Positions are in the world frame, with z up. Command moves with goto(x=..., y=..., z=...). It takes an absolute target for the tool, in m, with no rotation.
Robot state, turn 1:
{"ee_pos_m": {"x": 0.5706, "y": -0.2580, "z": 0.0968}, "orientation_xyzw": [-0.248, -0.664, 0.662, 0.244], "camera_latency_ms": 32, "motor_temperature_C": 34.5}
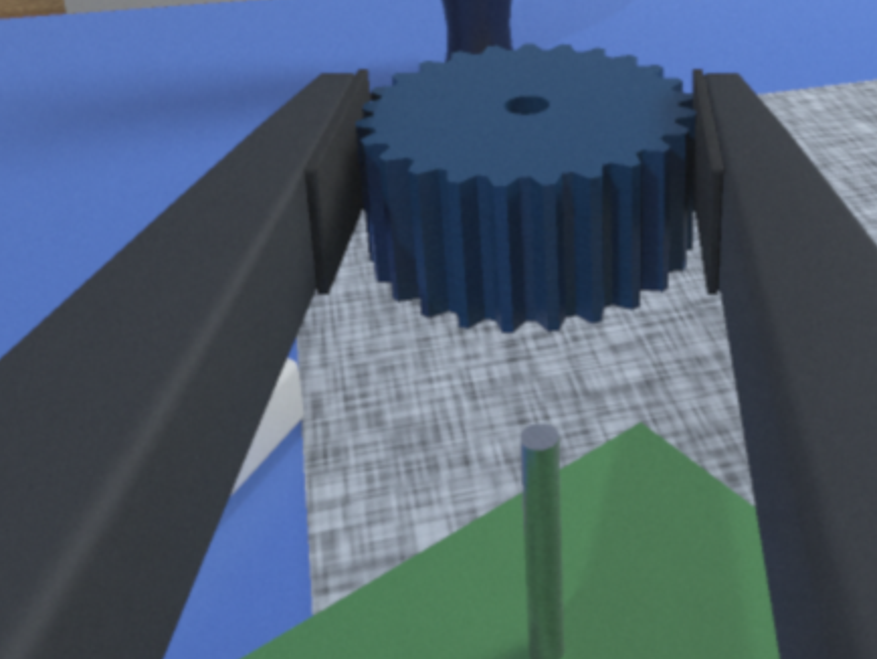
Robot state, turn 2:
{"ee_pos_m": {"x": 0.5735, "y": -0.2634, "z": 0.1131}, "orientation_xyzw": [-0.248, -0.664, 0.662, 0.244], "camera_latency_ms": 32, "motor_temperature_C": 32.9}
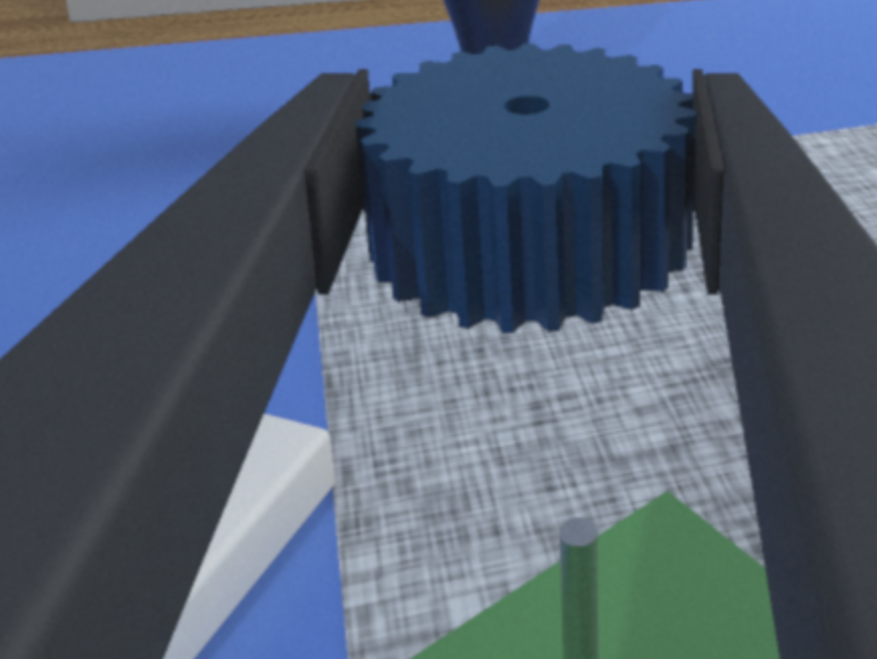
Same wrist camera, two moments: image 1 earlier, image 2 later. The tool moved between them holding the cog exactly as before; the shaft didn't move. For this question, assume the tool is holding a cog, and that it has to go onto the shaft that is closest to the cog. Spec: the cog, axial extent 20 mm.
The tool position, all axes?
{"x": 0.5735, "y": -0.2634, "z": 0.1131}
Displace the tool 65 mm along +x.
goto(x=0.6385, y=-0.2634, z=0.1131)
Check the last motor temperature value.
32.9 C
